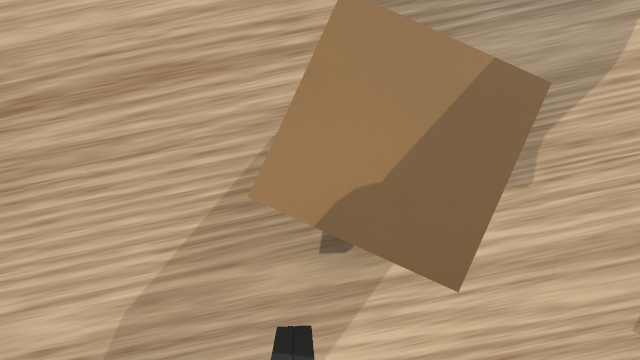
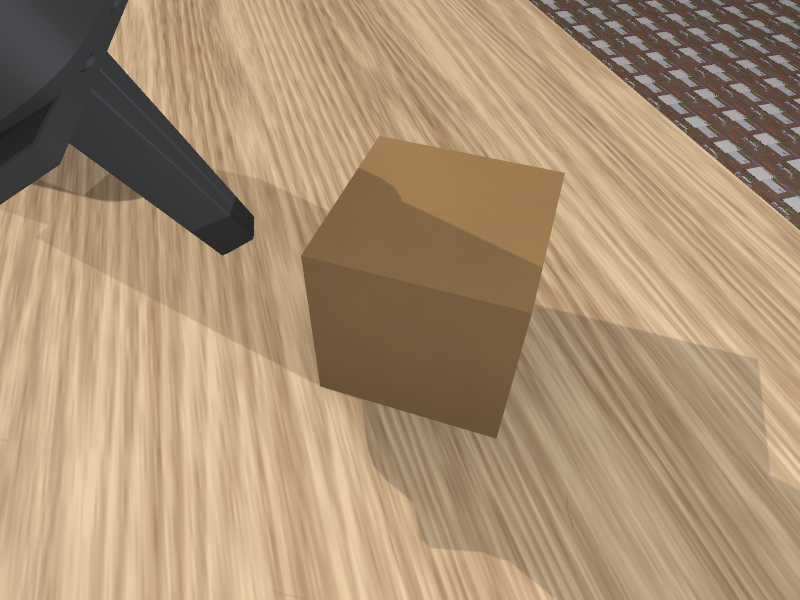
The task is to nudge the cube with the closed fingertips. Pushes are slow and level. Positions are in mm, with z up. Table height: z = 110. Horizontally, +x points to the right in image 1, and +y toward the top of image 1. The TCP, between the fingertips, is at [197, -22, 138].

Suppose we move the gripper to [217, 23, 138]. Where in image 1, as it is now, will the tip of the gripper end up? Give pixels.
[356, 203]

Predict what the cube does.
It slides along with almost no turn.
